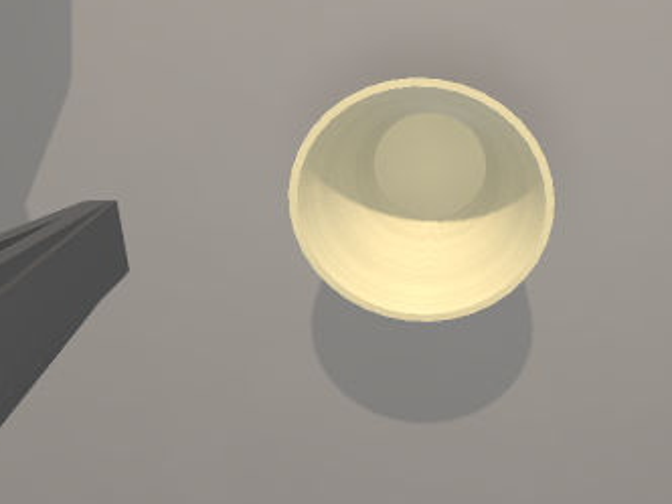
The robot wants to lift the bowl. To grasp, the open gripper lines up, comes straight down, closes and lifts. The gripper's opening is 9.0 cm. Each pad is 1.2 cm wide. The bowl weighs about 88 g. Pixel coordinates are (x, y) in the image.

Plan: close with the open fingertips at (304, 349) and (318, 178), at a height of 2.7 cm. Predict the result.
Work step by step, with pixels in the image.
Way in: a finger hits the bowl at (292, 195).
Answer: A finger hits the bowl on the way in.
